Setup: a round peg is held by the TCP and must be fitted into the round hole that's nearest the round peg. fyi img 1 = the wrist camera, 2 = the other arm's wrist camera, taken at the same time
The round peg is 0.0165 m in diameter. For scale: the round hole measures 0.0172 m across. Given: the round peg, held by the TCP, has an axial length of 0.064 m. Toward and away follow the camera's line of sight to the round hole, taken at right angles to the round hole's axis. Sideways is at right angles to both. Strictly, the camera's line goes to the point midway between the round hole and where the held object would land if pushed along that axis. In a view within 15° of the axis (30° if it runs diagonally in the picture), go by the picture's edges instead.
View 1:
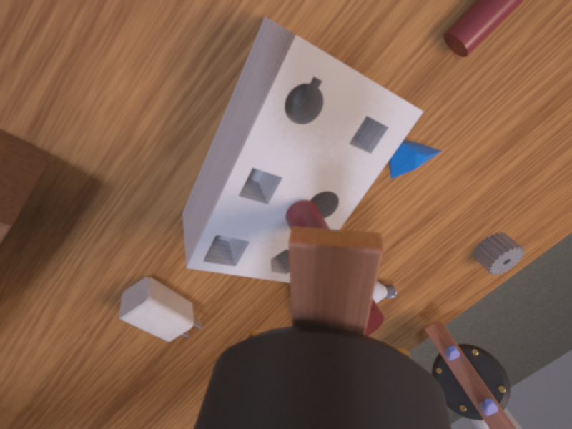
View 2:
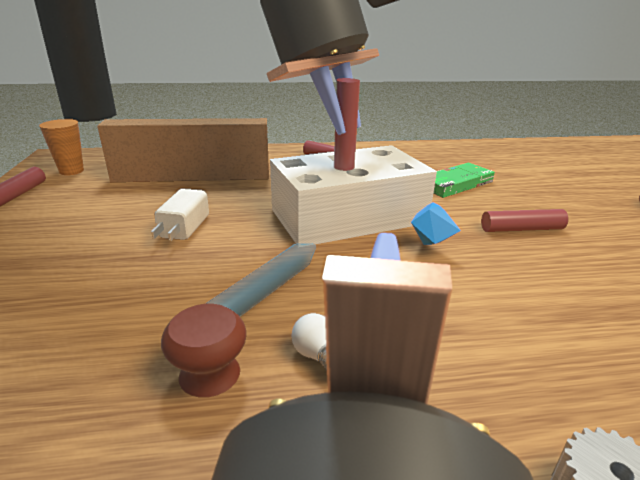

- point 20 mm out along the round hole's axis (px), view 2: (359, 146)
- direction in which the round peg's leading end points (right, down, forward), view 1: [-0.28, -0.60, 0.75]

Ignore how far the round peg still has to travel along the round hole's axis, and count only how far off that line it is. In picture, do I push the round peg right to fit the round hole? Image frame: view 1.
Yes

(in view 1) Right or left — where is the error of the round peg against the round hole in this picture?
Left
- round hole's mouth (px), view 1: (323, 205)
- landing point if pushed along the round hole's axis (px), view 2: (344, 169)
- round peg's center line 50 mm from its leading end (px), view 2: (347, 100)

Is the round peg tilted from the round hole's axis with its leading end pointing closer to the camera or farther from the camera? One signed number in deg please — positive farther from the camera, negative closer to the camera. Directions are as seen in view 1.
0
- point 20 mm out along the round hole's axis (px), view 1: (339, 231)

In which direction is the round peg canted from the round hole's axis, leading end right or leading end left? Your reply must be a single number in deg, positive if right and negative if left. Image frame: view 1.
0
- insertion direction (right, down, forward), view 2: [-0.02, 0.87, 0.49]
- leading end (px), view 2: (344, 167)
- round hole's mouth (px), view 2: (357, 172)
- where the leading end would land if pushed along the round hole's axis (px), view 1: (300, 212)
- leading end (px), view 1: (301, 214)
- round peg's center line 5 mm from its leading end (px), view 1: (304, 220)
